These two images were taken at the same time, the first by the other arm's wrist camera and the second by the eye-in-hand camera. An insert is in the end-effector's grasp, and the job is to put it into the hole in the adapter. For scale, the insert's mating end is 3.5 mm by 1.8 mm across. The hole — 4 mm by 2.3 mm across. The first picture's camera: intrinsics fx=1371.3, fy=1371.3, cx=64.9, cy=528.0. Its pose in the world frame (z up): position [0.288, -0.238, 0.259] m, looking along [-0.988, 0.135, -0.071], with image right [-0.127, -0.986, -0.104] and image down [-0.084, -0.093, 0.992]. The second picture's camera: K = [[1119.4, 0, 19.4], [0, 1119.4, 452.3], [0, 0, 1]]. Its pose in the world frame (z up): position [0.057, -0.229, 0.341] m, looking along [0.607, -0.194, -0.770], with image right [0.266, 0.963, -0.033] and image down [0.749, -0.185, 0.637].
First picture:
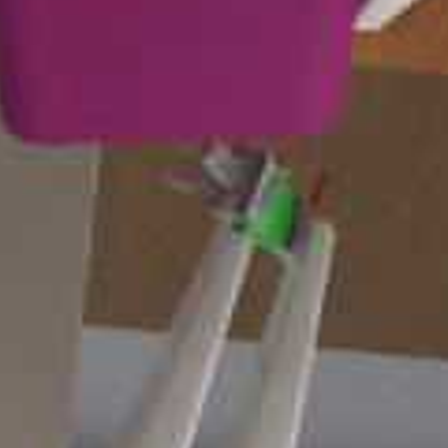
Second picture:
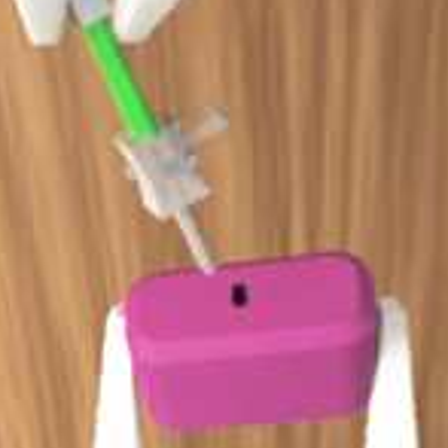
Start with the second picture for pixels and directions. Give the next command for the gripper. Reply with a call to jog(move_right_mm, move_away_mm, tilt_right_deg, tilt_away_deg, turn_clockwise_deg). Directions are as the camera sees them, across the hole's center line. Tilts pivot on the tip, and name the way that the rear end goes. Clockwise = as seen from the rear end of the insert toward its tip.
jog(3.4, 0.0, 13, -30, 26)
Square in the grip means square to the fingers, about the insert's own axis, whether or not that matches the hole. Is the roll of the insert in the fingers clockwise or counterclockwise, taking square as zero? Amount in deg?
Unclear from this view: probably between 10° clockwise and 25° counterclockwise. I'd look again from closer, or from another side.
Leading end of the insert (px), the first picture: (206, 149)
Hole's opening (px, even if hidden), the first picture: (176, 96)
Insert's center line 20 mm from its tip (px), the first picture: (248, 189)
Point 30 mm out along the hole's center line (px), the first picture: (177, 278)
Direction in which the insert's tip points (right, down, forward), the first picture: [-0.35, 0.00, -0.94]
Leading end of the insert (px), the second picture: (210, 270)
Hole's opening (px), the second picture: (239, 295)
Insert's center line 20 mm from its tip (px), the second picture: (150, 143)
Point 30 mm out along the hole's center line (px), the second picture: (218, 160)
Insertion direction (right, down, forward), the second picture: [0.26, 0.42, 0.87]
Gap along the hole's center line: 7.5 mm
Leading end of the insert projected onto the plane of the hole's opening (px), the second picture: (216, 299)
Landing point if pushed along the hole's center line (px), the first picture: (208, 97)
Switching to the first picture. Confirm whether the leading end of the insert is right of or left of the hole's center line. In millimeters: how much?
3.3 mm right
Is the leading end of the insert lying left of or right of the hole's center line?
Right
